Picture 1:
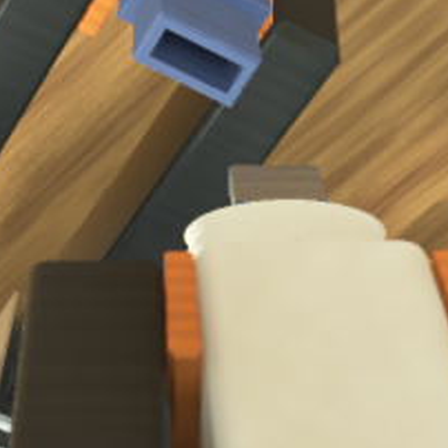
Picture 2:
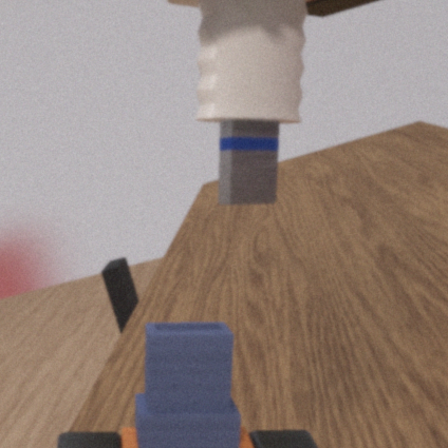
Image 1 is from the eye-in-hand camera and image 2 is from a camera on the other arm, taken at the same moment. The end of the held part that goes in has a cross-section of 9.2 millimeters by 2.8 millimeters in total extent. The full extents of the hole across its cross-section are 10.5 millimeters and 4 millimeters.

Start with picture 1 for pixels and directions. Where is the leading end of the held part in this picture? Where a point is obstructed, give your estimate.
(273, 176)
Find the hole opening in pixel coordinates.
(196, 61)
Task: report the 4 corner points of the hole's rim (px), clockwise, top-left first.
(165, 27), (244, 67), (227, 94), (148, 55)
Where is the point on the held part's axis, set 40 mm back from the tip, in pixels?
(321, 414)
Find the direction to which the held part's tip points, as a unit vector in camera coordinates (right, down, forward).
[0.02, -0.42, 0.91]
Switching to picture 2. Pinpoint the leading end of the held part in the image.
(247, 204)
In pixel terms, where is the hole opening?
(188, 327)
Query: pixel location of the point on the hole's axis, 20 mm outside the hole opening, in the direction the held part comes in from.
(192, 201)
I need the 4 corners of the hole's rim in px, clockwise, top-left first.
(154, 324), (218, 323), (222, 329), (157, 330)
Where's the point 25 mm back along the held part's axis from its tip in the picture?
(253, 28)
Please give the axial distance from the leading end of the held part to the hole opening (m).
0.0194 m
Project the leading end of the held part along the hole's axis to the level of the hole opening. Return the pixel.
(240, 325)
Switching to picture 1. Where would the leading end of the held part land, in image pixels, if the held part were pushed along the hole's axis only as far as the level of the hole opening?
(261, 91)
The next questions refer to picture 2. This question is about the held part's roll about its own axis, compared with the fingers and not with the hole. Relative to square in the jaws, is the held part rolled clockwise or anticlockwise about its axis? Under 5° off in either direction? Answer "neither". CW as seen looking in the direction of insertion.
neither
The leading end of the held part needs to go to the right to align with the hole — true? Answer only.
No
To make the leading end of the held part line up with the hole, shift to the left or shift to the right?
Left
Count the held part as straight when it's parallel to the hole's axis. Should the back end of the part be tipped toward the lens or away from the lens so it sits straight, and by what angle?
Toward the lens, 3°
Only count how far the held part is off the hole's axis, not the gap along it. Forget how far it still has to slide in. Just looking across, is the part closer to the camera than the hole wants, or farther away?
farther away
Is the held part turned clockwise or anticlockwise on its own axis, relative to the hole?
Anticlockwise
